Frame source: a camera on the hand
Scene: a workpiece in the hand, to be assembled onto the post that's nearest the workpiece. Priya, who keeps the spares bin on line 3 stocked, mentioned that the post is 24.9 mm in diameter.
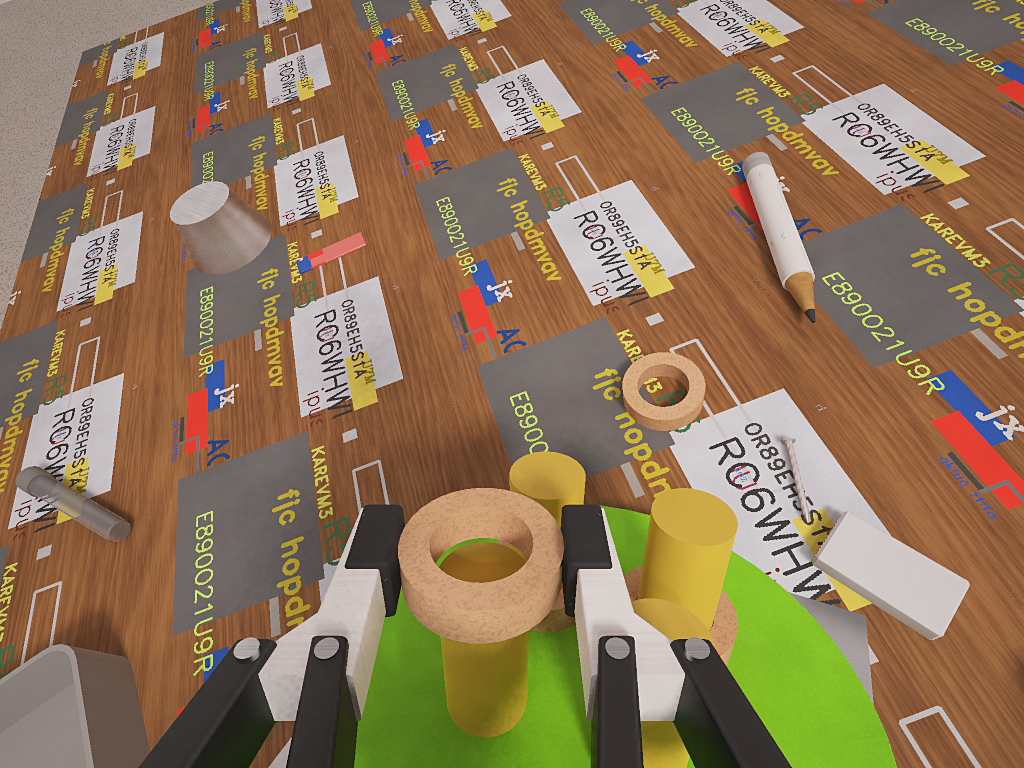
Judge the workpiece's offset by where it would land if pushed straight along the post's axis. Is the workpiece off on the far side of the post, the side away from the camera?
No

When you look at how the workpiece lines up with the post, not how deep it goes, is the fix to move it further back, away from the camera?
Yes

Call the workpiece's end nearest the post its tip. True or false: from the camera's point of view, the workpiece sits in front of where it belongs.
True
